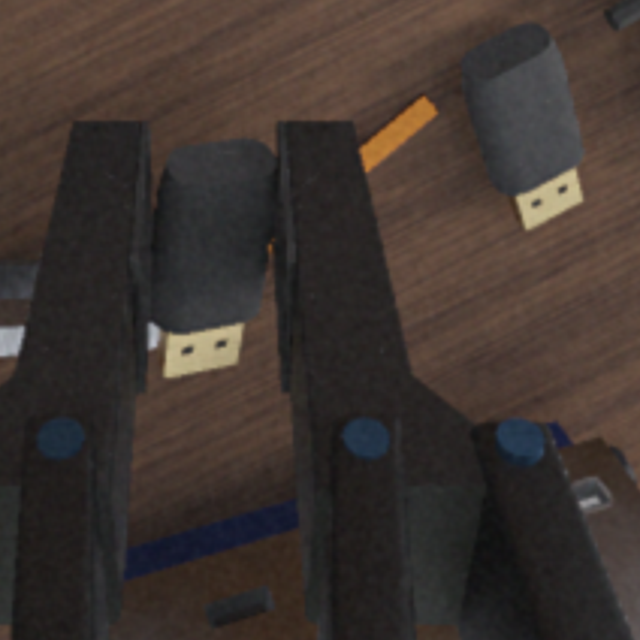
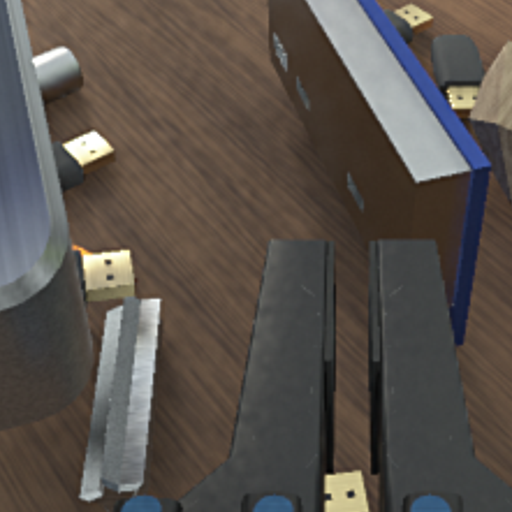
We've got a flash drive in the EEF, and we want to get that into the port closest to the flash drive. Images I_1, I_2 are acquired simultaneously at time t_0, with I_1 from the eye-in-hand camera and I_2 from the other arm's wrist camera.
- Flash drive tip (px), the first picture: (196, 360)
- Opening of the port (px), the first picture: (239, 607)
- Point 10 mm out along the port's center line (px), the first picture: (240, 574)
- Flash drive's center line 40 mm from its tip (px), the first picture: (221, 165)
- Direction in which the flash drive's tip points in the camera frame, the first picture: [-0.09, 0.82, 0.57]
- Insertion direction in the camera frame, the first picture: [0.00, 0.83, 0.55]
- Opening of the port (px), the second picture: (355, 192)
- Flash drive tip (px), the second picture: (133, 272)
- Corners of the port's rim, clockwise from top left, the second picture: (347, 171), (363, 200), (362, 213), (347, 184)
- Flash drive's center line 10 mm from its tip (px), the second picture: (92, 278)
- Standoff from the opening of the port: 61 mm
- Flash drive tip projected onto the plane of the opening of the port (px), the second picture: (362, 221)
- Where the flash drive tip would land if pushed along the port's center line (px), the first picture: (199, 590)

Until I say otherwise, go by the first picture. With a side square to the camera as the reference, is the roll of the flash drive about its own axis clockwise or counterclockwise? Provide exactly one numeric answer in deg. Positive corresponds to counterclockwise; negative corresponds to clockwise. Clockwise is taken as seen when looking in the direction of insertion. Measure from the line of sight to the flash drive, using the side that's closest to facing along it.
+23

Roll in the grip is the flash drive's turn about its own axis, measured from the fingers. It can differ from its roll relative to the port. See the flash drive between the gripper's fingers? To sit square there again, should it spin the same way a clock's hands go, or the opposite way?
It should spin the same way as a clock's hands, by 18°.

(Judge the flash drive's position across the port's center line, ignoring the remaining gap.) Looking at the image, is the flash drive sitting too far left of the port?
Yes

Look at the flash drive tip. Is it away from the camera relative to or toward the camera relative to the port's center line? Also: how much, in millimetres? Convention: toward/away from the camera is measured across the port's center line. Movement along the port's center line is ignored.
Away, 3 mm

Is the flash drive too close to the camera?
No.

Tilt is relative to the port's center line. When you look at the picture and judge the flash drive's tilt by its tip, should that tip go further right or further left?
The tip should go further right.

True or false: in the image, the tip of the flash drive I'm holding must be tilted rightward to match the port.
True

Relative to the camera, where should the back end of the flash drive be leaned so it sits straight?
Away from the camera

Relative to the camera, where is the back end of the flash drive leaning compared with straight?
Toward the camera
